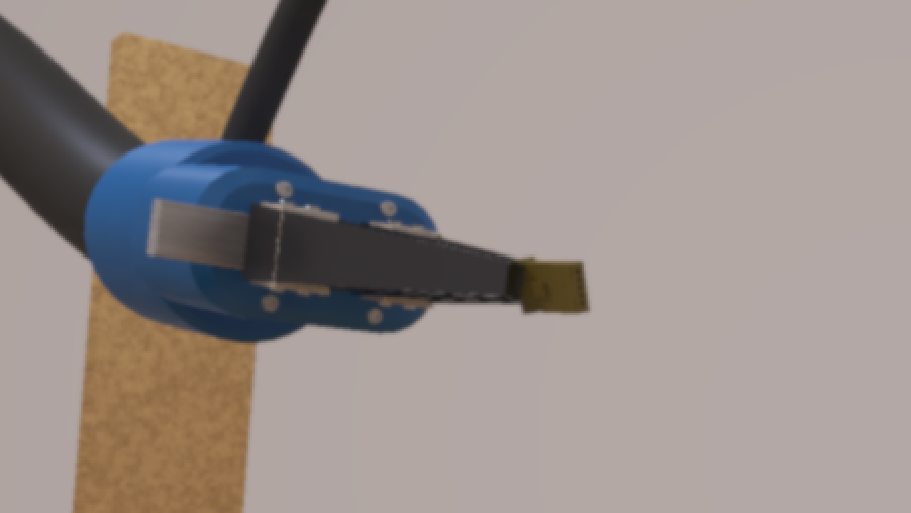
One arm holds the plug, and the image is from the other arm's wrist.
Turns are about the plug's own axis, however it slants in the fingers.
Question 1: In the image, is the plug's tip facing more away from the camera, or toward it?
Toward

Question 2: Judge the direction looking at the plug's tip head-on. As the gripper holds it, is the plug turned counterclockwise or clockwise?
Counterclockwise

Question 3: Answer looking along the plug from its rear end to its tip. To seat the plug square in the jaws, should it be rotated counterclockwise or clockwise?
Counterclockwise

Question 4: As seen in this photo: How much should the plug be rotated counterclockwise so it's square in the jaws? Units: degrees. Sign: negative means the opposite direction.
-17
